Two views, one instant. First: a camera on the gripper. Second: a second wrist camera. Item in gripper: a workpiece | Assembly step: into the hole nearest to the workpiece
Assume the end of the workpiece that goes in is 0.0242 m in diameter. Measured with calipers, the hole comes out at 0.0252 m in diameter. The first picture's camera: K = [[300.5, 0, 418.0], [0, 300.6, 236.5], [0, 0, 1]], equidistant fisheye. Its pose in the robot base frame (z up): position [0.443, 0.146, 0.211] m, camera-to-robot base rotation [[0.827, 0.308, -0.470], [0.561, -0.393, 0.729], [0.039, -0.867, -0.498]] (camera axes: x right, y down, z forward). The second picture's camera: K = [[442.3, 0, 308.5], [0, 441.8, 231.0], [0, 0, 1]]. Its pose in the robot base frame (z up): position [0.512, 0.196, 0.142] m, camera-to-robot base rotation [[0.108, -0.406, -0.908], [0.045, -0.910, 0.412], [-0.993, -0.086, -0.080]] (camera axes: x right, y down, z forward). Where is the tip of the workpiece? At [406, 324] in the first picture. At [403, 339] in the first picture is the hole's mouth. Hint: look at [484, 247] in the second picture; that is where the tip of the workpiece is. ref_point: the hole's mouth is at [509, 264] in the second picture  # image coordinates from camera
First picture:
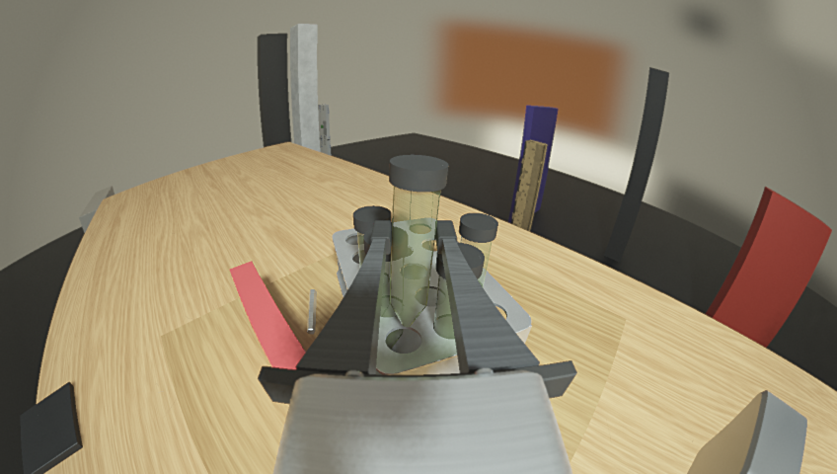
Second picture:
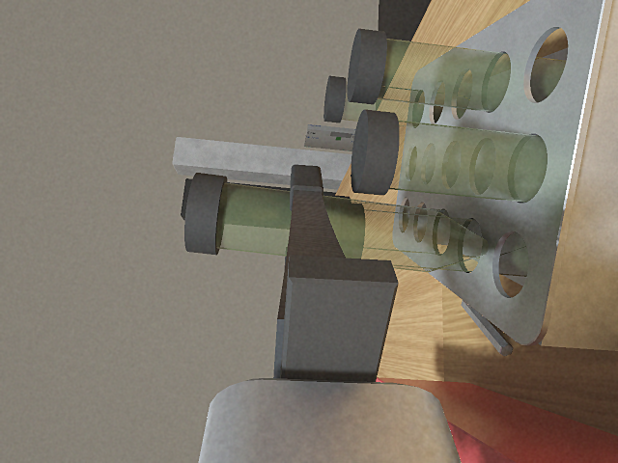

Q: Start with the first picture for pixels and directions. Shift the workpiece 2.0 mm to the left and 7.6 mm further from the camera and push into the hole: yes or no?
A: No. That move goes the wrong way. Tilt the workpiece's tail end 2 degrees to the left, pivoting on its tip. Shift the workpiece 2.0 mm to the left and 7.6 mm nearer to the camera. Then push it straight in.
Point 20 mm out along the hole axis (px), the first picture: [403, 319]
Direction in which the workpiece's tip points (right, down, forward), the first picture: [-0.08, 0.87, 0.49]
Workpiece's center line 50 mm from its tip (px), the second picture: [358, 232]
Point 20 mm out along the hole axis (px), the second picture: [457, 260]
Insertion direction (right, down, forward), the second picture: [0.99, 0.09, 0.08]
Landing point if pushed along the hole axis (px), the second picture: [502, 249]
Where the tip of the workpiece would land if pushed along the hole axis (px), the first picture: [406, 331]
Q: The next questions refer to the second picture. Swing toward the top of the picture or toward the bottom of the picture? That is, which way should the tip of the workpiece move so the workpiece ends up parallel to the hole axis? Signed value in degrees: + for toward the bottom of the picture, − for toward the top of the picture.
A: -2
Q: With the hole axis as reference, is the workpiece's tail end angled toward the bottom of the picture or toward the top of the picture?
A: Up
